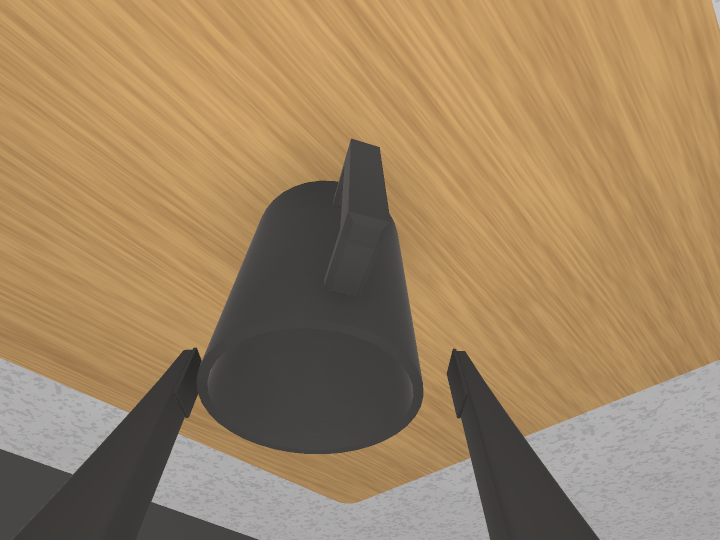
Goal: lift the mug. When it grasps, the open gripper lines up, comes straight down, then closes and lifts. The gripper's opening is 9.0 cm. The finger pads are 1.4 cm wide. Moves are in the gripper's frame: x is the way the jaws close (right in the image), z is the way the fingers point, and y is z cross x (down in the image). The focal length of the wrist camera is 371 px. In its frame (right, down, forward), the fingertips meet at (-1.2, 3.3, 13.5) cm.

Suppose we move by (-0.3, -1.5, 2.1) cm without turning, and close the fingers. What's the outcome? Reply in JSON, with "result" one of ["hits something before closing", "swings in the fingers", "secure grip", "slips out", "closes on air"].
{"result": "secure grip"}
